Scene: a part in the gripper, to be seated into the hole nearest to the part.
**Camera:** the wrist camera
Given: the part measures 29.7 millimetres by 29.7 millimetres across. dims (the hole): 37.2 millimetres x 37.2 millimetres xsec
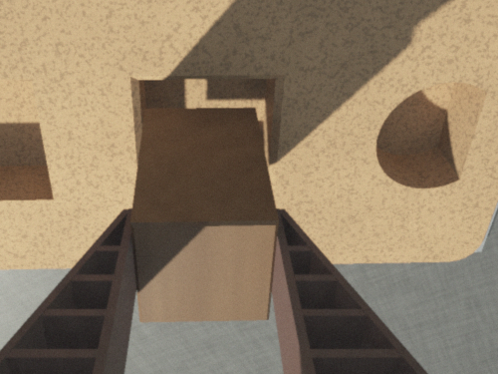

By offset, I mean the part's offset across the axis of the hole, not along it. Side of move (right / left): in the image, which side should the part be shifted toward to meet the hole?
Right
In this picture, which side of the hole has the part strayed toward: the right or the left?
It has strayed toward the left.
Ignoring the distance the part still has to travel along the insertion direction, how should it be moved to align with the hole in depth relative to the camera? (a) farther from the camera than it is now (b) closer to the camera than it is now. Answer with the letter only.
b
